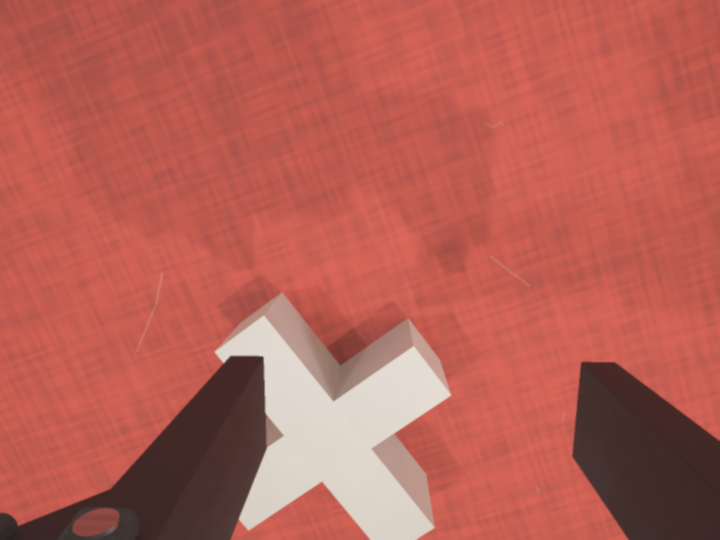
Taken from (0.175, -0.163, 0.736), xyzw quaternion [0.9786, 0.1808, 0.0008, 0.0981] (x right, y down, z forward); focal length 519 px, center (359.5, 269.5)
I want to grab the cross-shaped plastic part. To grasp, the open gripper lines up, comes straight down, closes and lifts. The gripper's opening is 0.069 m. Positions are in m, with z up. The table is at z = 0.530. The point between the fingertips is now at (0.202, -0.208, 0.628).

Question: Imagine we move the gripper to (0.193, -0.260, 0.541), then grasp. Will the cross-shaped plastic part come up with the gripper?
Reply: Yes

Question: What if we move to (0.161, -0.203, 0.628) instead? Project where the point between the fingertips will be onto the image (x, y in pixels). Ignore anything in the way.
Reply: (252, 321)

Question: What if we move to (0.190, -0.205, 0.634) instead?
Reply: (375, 389)

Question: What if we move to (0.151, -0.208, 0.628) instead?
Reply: (204, 328)

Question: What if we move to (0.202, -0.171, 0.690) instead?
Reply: (622, 360)

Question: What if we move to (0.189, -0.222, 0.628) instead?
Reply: (343, 440)

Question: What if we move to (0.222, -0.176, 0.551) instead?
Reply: (489, 251)

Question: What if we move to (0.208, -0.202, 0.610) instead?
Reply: (444, 361)

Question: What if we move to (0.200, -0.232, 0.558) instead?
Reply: (375, 374)
